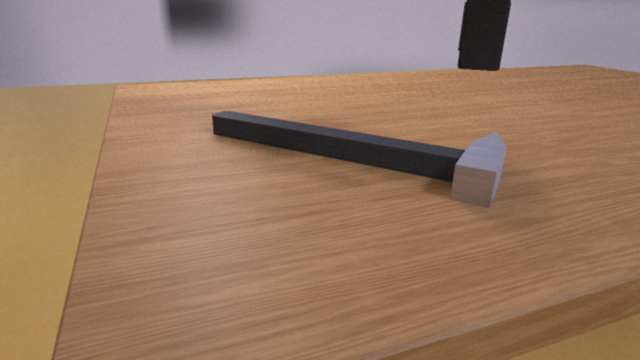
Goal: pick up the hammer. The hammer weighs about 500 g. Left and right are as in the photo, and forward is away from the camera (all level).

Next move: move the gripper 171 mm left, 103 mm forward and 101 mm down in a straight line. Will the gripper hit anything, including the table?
Yes
